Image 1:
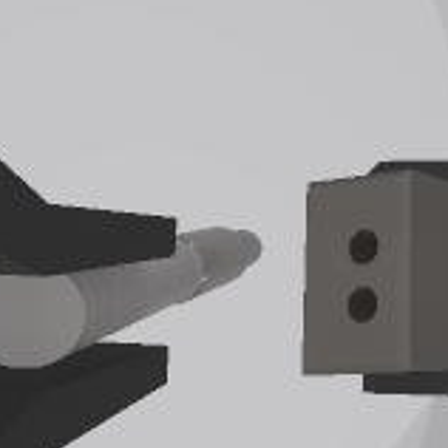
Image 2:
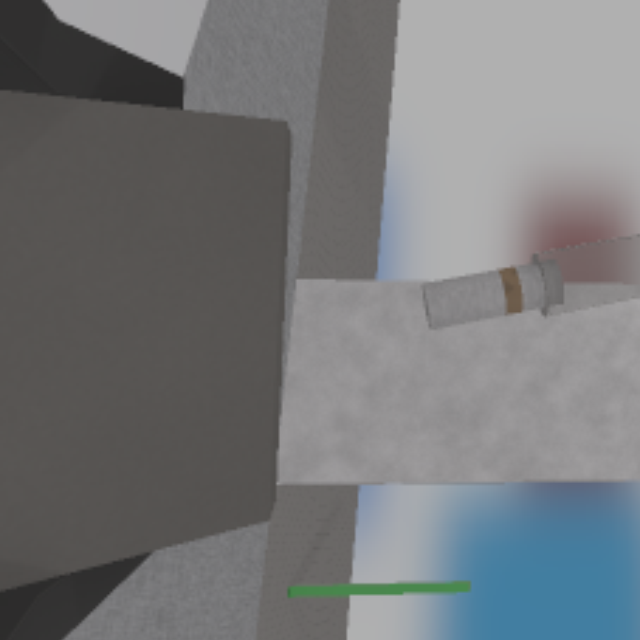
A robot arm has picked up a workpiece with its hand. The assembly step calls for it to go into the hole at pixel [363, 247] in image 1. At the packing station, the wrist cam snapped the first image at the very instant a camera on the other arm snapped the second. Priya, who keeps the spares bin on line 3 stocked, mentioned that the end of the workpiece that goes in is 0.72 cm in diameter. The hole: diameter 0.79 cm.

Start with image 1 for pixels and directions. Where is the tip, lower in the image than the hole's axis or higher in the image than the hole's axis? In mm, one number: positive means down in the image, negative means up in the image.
4.1

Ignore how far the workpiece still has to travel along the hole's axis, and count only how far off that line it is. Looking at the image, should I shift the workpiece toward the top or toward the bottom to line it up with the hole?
Shift it toward the top of the image.

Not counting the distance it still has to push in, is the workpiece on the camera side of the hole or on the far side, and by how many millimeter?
On the far side, 3.5 mm.

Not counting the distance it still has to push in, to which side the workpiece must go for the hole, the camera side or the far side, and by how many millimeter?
To the camera side, 3.5 mm.

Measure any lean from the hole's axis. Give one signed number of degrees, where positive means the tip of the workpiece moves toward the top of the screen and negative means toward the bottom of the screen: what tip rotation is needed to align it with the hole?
-6

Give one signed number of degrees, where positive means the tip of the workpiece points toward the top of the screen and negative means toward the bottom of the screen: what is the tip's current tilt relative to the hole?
6

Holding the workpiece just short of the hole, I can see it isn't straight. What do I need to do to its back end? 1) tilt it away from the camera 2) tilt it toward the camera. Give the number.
1

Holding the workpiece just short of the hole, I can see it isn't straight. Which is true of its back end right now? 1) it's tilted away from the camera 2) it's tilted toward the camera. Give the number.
2
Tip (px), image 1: (242,248)
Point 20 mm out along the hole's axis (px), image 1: (300,236)
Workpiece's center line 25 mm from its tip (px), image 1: (205,259)
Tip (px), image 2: (426,307)
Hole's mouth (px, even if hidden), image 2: (240,353)
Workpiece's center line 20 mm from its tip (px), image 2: (554,282)
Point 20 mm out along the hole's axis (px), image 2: (381,339)
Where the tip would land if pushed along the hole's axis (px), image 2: (224,322)
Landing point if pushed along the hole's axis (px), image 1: (347,263)

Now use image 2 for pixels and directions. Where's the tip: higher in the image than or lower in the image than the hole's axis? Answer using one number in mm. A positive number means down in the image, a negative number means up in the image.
-4.0
